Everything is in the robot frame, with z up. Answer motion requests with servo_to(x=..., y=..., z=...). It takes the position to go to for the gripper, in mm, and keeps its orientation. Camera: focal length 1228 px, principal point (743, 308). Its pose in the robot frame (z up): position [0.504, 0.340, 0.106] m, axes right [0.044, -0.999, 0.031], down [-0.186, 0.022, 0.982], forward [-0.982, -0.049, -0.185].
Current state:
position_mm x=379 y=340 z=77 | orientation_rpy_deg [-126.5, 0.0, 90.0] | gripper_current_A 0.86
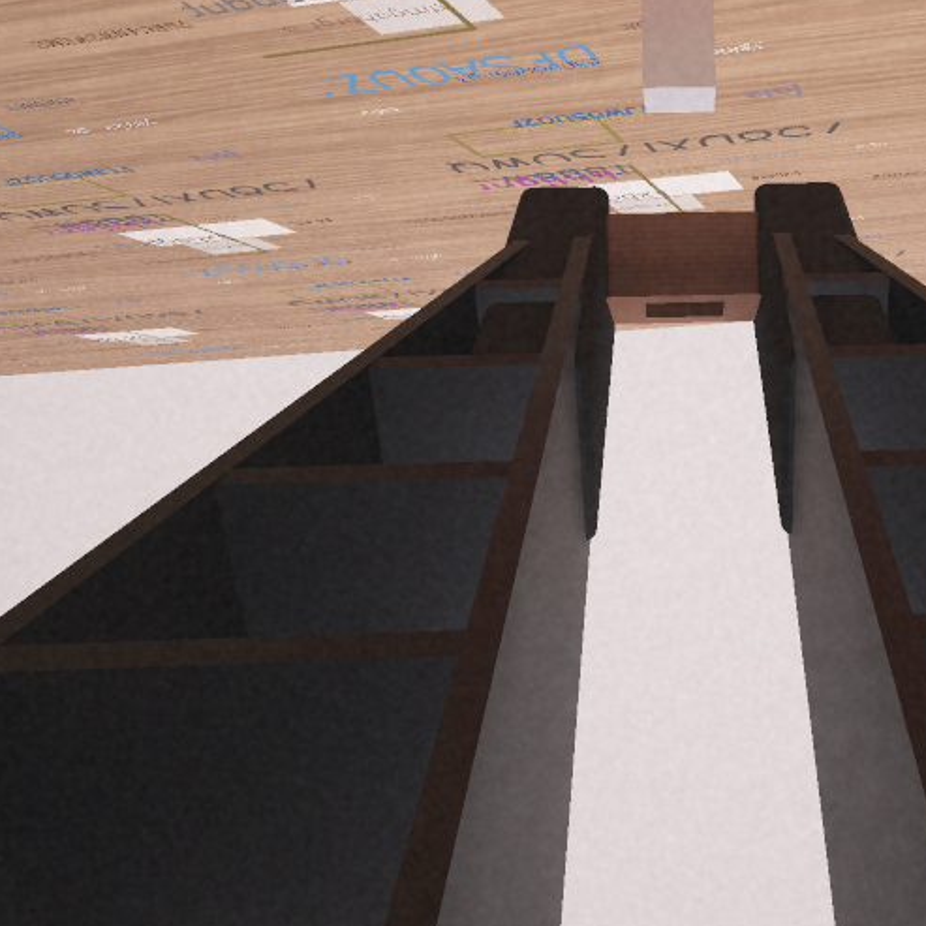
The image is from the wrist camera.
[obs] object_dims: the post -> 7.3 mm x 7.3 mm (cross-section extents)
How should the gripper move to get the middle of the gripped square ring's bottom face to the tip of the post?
servo_to(x=379, y=340, z=63)
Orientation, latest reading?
[-126.5, 0.0, 90.0]
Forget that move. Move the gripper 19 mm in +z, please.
servo_to(x=379, y=340, z=96)
